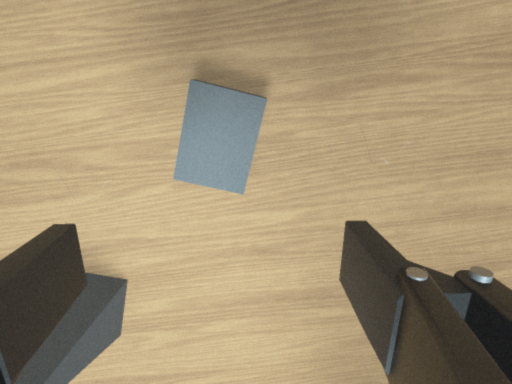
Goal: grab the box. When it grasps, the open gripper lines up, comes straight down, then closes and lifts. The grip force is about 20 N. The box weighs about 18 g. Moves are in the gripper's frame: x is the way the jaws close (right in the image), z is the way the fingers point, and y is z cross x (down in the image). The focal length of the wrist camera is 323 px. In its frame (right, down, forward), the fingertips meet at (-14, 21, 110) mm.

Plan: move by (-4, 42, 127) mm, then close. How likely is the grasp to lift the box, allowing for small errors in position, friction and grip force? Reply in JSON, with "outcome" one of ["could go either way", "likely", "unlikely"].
{"outcome": "unlikely"}

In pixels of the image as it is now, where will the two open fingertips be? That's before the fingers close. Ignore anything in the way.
(165, 217) and (282, 215)
